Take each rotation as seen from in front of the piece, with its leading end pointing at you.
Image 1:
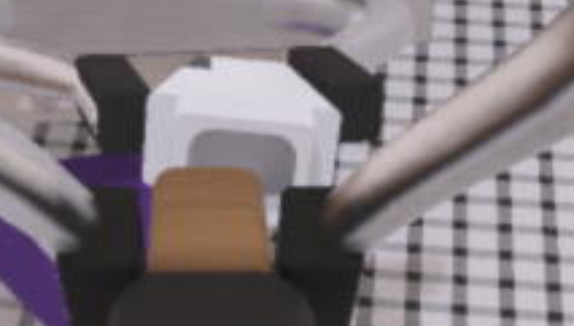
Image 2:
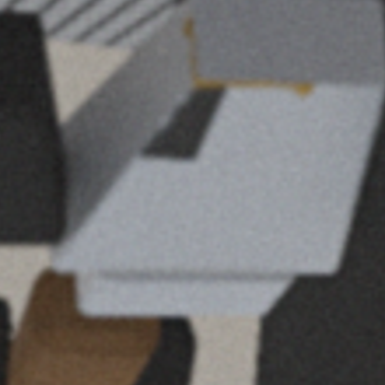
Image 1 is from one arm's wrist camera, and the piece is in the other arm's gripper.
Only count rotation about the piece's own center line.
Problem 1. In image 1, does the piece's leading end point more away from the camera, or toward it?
Toward
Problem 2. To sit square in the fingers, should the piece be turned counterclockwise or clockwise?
Counterclockwise
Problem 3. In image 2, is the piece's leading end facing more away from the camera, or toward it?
Away
